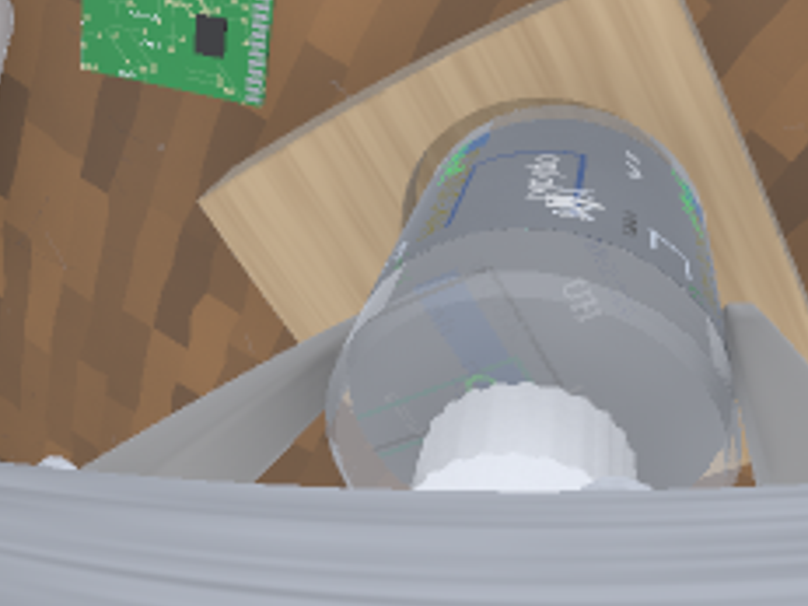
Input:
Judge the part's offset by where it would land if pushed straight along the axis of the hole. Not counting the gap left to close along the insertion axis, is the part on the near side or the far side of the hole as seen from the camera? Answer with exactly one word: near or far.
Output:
near
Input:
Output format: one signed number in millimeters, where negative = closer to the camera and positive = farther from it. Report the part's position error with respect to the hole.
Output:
-2
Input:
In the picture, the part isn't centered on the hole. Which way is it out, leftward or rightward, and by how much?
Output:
Rightward, 3 mm
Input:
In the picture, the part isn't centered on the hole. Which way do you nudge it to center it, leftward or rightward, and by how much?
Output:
Leftward, 3 mm
